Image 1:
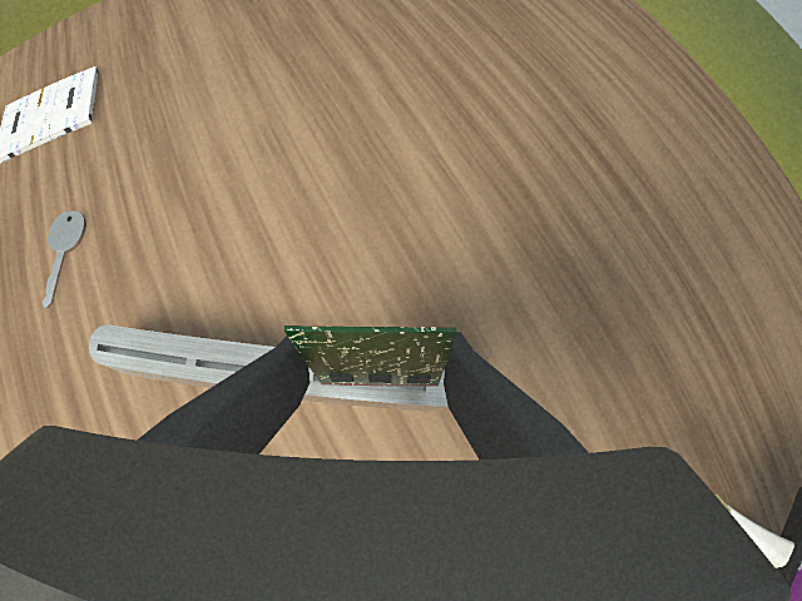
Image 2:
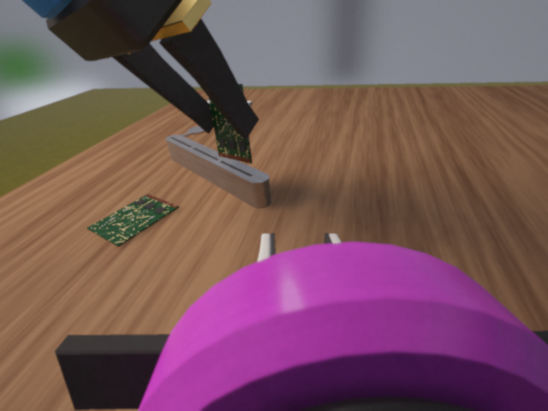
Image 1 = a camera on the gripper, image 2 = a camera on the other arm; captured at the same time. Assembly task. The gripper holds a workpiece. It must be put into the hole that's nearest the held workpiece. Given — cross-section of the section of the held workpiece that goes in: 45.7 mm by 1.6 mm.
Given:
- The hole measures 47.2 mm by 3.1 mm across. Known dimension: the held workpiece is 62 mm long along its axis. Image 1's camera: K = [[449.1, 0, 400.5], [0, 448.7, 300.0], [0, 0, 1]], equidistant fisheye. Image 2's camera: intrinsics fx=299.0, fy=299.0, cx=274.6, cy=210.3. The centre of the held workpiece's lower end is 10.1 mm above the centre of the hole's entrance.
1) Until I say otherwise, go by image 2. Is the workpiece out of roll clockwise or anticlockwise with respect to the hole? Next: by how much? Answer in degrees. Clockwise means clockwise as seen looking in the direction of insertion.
anticlockwise, 3 degrees
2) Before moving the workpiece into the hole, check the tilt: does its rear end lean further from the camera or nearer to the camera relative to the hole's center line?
further
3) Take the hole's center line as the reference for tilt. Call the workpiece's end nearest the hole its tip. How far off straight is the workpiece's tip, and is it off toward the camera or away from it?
8°, toward the camera
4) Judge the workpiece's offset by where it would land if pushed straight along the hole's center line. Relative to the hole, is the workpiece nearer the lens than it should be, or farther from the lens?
Nearer
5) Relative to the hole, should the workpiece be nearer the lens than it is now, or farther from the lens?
Farther
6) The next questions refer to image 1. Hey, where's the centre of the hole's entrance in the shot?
(369, 382)
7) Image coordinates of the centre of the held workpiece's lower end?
(379, 384)
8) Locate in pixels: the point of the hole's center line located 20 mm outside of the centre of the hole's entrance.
(372, 375)
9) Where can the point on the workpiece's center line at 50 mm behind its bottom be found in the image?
(371, 343)
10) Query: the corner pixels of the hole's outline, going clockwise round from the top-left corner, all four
(313, 373), (426, 383), (426, 391), (312, 380)
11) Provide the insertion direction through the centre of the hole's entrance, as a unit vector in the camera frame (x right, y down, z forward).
[-0.11, 0.32, 0.94]
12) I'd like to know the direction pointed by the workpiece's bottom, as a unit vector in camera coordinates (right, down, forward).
[0.00, 0.41, 0.91]
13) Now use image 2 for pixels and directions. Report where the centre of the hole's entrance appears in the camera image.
(235, 168)
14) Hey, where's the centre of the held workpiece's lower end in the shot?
(234, 159)
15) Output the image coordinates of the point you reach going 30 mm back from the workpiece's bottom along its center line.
(229, 125)
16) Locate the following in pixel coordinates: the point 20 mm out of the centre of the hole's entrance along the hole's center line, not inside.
(232, 147)
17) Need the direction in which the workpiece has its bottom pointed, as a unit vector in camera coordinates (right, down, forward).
[0.09, 0.89, 0.44]
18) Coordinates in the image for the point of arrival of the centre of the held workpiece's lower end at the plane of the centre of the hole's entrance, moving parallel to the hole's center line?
(236, 169)
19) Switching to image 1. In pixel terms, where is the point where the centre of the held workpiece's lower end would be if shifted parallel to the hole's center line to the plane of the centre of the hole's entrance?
(377, 387)
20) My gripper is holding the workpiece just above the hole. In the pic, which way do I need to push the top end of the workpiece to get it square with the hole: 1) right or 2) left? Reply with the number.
1
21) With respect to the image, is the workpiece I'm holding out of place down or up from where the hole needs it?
down
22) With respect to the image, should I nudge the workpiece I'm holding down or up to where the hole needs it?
up
